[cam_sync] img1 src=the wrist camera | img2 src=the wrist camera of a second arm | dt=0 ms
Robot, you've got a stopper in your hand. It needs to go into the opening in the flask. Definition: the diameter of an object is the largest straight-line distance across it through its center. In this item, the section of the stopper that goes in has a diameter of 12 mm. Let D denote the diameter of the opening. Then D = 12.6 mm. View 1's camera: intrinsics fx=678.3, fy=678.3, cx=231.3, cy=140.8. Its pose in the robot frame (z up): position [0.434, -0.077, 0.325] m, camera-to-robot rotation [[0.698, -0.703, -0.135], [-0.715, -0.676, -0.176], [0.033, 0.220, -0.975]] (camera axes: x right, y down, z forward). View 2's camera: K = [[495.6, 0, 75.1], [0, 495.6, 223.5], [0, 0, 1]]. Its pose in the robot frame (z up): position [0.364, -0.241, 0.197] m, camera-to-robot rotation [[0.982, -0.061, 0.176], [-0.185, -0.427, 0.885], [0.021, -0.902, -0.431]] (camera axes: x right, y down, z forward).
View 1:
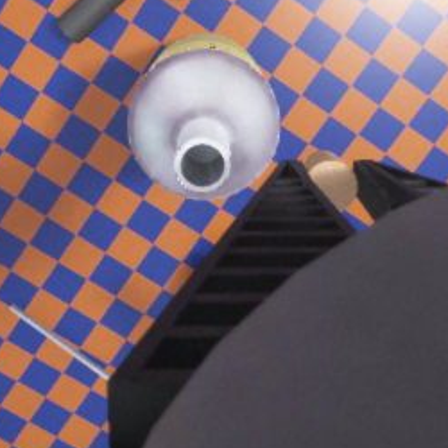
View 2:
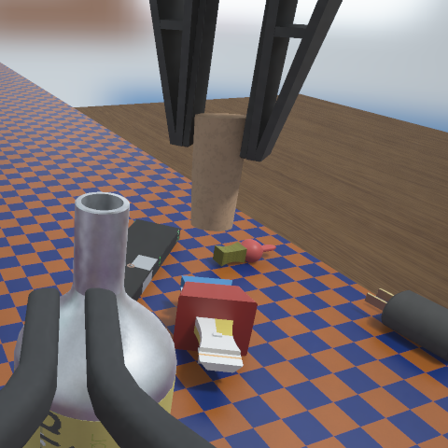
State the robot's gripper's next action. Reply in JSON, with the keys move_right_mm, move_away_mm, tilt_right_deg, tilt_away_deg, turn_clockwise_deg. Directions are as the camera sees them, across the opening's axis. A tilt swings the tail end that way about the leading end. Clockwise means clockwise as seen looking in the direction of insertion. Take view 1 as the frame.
{"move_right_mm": -32.0, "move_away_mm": -10.1, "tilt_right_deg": 3, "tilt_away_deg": 7, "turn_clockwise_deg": 0}
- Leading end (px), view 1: [322, 168]
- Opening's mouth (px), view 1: [202, 165]
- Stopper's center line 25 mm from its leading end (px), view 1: [330, 184]
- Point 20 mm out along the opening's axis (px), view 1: [201, 185]
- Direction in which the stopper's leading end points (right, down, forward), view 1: [0.06, -0.12, 0.99]
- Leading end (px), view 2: [211, 224]
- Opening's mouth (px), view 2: [102, 201]
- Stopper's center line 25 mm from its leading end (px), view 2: [220, 126]
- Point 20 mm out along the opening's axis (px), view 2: [105, 135]
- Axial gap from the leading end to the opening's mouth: 2.4 mm
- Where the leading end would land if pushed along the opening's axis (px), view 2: [210, 233]
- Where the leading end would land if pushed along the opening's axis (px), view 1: [320, 166]
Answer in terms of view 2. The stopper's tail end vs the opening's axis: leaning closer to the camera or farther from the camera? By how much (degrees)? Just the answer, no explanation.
Farther, 7°
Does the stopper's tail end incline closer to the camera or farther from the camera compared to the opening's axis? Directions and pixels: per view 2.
Farther
